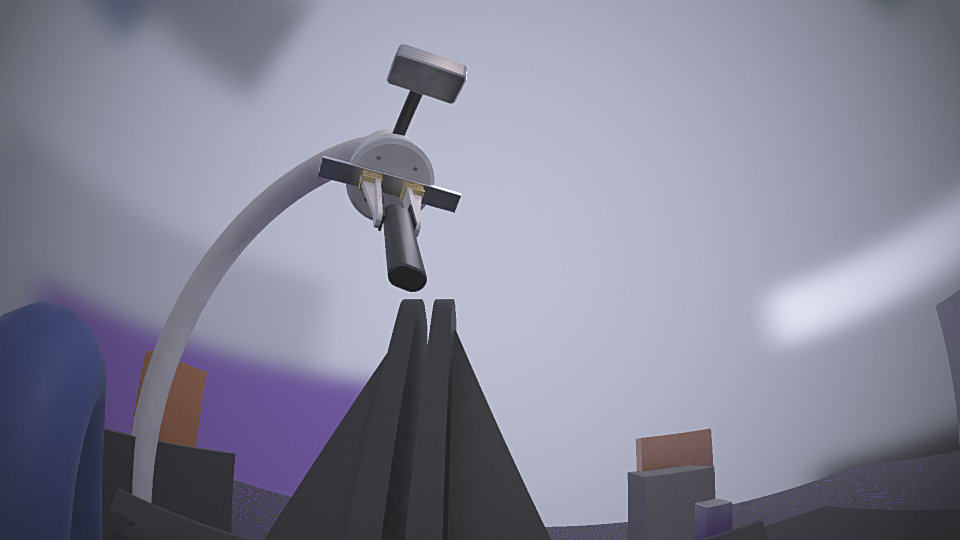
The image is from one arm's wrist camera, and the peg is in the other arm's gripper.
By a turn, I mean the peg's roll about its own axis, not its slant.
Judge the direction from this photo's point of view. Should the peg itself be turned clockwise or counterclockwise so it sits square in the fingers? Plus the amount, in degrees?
10.6° counterclockwise
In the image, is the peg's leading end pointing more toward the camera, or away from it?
toward
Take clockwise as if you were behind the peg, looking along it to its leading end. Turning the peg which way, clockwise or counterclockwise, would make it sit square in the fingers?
clockwise
